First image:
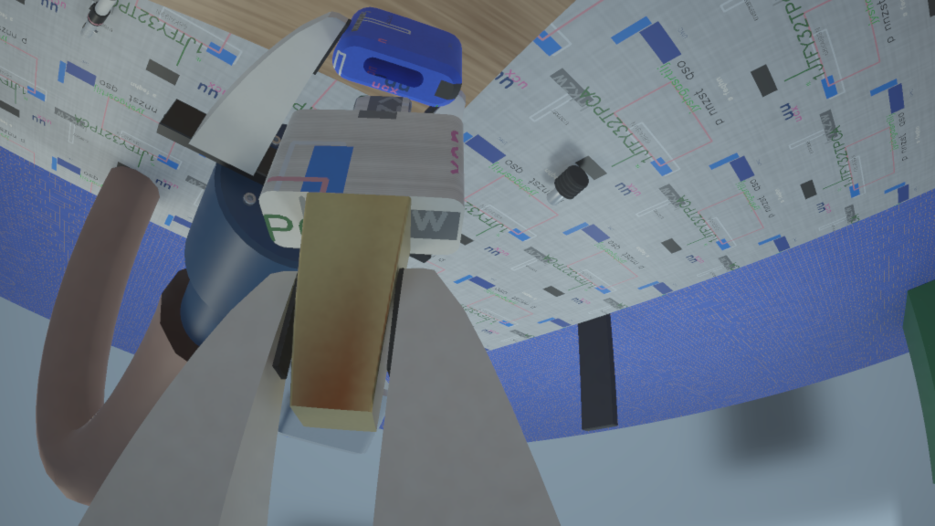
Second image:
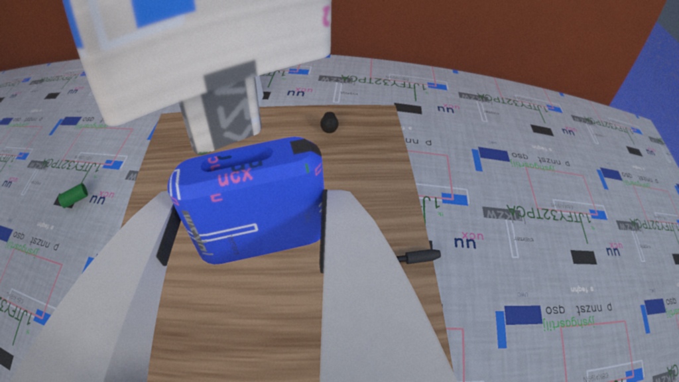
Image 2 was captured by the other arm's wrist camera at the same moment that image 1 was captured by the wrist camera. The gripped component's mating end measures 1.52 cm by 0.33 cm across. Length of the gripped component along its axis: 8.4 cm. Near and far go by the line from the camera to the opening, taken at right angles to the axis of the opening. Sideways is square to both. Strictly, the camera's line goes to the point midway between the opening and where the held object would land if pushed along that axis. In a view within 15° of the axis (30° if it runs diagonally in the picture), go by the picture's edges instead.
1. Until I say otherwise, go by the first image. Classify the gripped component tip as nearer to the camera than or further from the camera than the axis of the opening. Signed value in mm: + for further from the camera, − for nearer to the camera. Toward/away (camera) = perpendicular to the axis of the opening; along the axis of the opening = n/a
4.7
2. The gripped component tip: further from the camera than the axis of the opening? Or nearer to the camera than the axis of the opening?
Further
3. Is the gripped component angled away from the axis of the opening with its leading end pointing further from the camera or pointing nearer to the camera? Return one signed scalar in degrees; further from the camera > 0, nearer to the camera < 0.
-4
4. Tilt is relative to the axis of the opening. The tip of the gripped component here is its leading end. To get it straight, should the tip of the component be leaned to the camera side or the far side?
Lean it 4° to the far side.
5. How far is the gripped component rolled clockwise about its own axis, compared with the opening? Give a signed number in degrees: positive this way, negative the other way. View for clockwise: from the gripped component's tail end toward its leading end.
-17
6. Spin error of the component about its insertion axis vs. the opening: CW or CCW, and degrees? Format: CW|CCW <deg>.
CCW 17
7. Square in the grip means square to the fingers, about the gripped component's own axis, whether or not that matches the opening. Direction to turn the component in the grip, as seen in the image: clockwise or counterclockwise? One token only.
counterclockwise
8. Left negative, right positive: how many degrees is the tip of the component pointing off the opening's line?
-2°
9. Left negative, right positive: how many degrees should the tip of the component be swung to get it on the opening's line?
2°
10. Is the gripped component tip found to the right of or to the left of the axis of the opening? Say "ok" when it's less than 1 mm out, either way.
ok
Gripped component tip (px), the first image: [383, 101]
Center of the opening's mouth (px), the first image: [393, 72]
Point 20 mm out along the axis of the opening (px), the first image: [383, 109]
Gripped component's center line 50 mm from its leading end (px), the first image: [356, 248]
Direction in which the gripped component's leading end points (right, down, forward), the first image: [-0.02, -0.81, 0.59]
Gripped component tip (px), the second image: [228, 140]
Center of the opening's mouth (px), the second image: [236, 158]
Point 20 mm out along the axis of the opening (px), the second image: [217, 80]
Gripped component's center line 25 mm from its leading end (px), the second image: [205, 24]
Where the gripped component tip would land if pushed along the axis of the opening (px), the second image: [236, 171]
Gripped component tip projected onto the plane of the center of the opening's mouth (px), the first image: [387, 86]
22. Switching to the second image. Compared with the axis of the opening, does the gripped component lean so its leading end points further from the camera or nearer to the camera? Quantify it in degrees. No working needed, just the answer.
Further, 4 degrees
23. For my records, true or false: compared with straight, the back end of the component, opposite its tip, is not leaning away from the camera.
True
